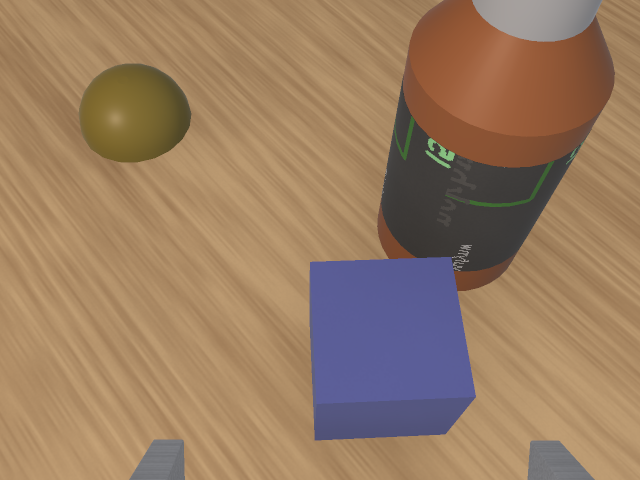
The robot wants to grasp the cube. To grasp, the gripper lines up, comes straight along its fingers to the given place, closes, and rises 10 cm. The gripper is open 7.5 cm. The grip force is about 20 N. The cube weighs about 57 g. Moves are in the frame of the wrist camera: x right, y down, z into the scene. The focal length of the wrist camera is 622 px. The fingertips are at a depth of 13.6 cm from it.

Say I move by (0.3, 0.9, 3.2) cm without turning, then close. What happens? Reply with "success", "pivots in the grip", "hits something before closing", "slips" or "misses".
misses
